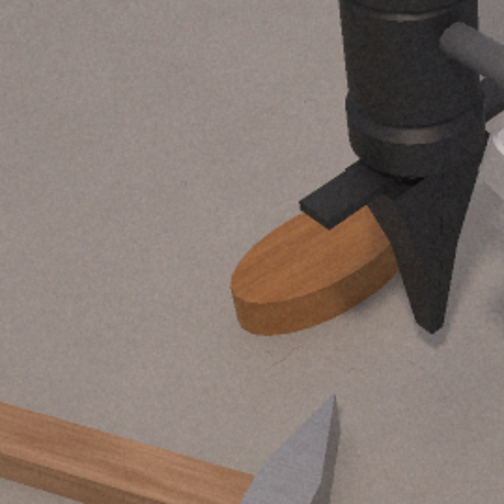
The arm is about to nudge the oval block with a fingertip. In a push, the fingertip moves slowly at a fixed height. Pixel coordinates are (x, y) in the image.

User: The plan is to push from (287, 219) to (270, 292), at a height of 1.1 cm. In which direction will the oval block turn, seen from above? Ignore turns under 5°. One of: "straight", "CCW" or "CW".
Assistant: CCW
